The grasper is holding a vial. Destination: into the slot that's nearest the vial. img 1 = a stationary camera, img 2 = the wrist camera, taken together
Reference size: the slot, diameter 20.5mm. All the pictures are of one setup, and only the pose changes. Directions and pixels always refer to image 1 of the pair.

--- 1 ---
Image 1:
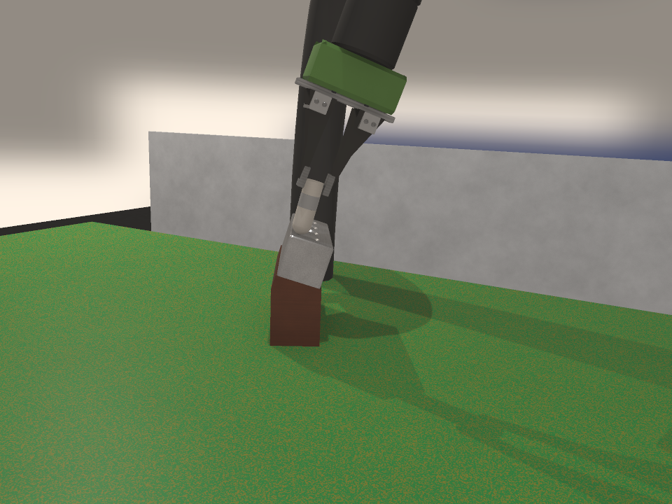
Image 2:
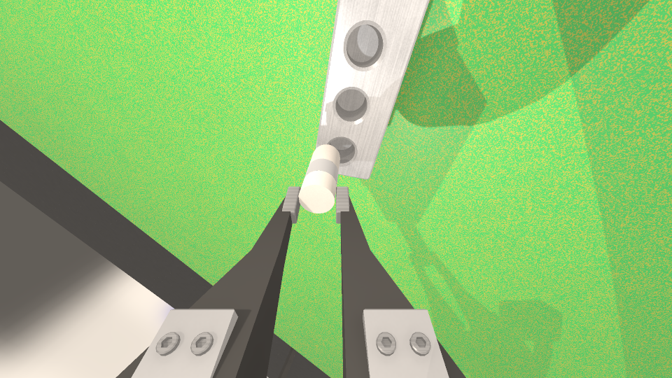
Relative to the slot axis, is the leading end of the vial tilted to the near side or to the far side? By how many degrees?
0 deg

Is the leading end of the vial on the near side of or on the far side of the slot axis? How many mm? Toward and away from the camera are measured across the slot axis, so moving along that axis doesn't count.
Near side, 2.1 mm

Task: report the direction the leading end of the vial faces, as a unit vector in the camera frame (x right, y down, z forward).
[-0.29, 0.94, 0.20]

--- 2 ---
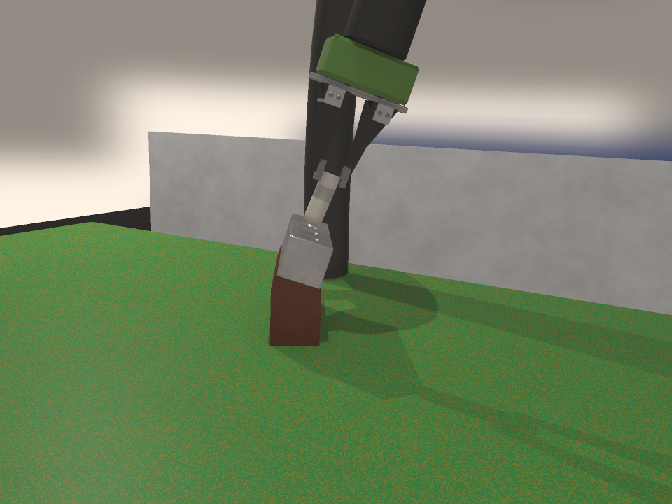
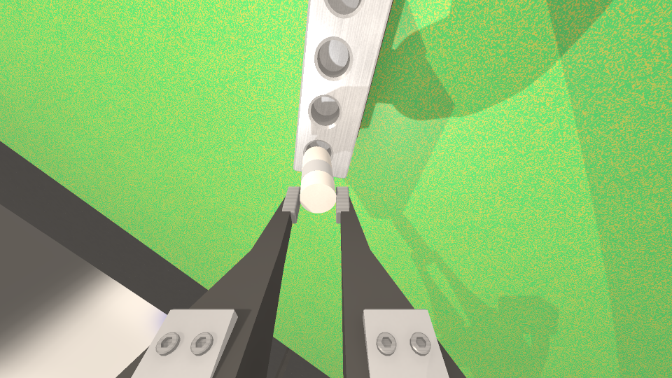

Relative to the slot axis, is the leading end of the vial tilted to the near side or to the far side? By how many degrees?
Near side, 4 deg

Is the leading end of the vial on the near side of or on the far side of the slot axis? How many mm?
Far side, 5.5 mm

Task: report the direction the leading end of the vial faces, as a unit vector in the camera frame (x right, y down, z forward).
[-0.39, 0.91, 0.12]

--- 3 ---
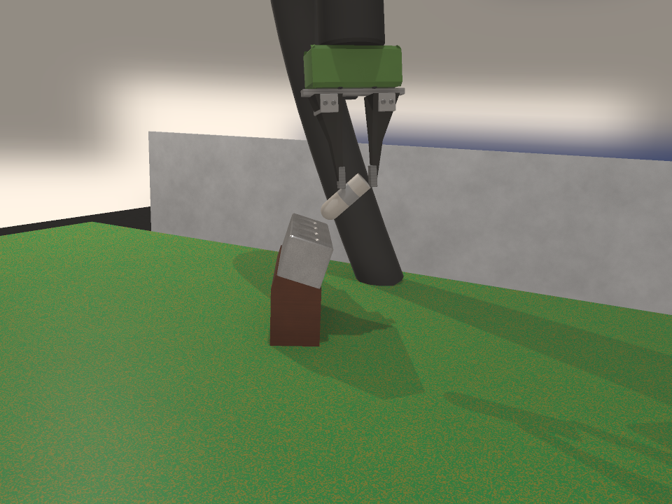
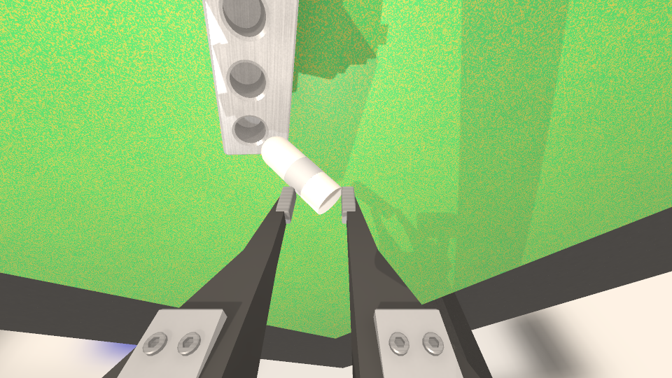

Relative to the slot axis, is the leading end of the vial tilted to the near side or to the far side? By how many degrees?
Far side, 5 deg

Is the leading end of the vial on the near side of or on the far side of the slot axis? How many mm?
Far side, 6.0 mm

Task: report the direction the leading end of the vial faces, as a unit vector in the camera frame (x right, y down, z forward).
[-0.74, 0.63, 0.22]
